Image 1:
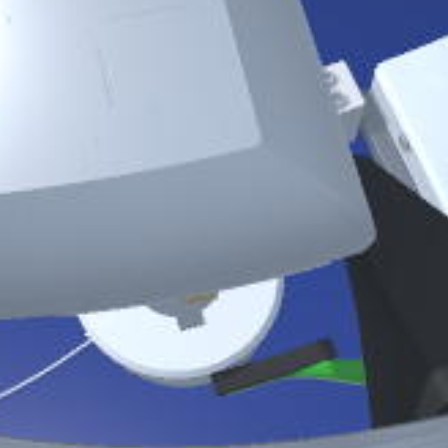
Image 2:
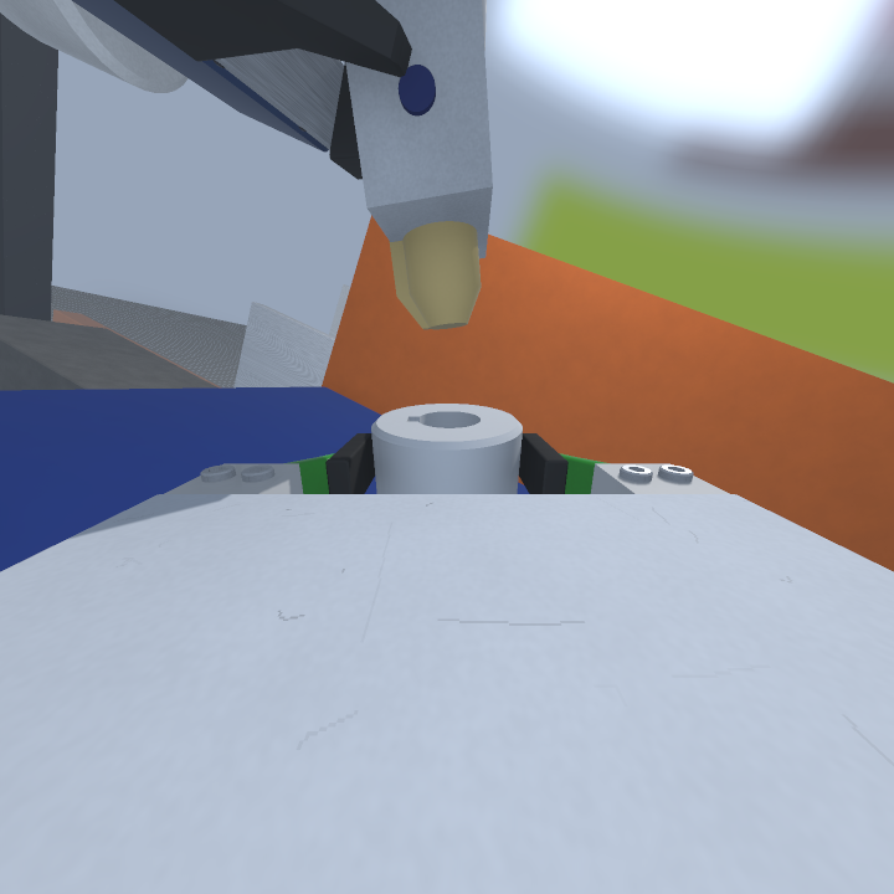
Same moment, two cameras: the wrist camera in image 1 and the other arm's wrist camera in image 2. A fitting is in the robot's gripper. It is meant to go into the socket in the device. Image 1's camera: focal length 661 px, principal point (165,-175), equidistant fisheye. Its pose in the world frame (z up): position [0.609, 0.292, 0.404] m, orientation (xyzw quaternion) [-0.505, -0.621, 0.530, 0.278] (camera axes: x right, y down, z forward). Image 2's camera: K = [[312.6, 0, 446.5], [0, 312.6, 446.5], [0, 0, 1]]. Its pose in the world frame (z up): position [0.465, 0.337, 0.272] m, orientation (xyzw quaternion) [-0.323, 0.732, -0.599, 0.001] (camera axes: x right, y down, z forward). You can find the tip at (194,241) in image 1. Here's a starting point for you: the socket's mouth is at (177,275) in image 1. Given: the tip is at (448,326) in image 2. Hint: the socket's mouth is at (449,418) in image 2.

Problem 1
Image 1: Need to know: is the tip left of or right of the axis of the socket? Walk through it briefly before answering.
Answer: Tip at (194,241), socket at (177,275)
Gap along the axis ≈ 33.4 mm
Pushed straight in, it lands at (196,271)
Its miss has a component of 19.2 px right
Scale that way ≈ 3.71 px/mm
Offset = 19.2 / 3.71 = 5.2 mm
Final answer: Right

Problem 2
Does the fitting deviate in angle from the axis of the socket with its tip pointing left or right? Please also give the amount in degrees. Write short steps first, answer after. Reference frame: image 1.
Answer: Tip at (194,241)
50 mm back along its center line: (164,199)
If it were straight, that would be at (187,162)
The difference has a component of 24.1 px left
At about 6.21 px/mm, that's 24.1 / 6.21 = 3.9 mm
Its back end leans asin(3.9 / 50) = 4° that way, so its tip points right
Final answer: Right, 4°

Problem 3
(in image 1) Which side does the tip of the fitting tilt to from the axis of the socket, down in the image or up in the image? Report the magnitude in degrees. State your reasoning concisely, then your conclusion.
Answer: Tip at (194,241)
50 mm back along its center line: (164,199)
If it were straight, that would be at (187,162)
The difference has a component of 35.5 px down in the image
At about 5.53 px/mm, that's 35.5 / 5.53 = 6.4 mm
Its back end leans asin(6.4 / 50) = 7° that way, so its tip points up in the image
Final answer: Up, 7°

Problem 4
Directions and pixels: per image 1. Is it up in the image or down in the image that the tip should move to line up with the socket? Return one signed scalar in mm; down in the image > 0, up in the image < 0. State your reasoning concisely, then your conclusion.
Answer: Tip at (194,241), socket at (177,275)
Gap along the axis ≈ 33.4 mm
Pushed straight in, it lands at (196,271)
Its miss has a component of 3.4 px up in the image
Scale that way ≈ 3.35 px/mm
Offset = 3.4 / 3.35 = 1.0 mm
Final answer: 1.0

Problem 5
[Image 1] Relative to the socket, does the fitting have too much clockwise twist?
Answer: Yes.

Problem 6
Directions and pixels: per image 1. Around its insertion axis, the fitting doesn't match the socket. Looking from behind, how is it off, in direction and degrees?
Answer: Clockwise by 5°

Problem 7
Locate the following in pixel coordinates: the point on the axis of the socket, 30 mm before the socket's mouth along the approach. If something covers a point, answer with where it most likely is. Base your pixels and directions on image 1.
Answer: (172,249)

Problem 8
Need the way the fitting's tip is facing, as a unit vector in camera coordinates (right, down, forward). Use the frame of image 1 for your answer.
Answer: [0.13, 0.69, 0.71]

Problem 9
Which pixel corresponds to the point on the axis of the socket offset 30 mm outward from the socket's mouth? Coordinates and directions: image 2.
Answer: (449,336)

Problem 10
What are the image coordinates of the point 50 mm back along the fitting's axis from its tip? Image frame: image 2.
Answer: (430,146)

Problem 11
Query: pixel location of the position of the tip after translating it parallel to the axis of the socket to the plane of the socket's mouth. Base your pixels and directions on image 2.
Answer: (448,422)

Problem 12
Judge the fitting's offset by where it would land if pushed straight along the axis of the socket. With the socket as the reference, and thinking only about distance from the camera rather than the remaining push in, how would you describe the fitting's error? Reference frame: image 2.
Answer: Closer to the camera than the target

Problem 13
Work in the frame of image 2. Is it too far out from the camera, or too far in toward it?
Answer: Too far in toward the camera, 5.3 mm.
